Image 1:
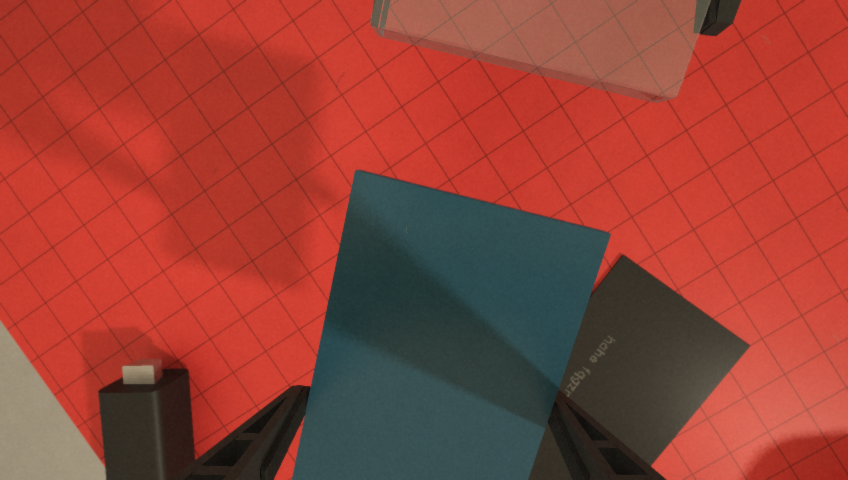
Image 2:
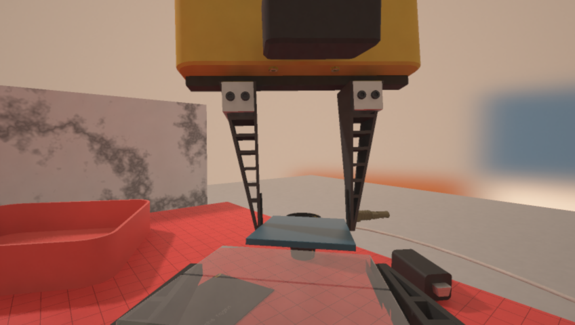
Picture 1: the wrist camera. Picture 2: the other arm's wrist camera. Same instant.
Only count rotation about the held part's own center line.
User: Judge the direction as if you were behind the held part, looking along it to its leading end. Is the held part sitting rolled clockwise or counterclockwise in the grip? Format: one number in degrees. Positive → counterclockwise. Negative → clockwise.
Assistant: 4
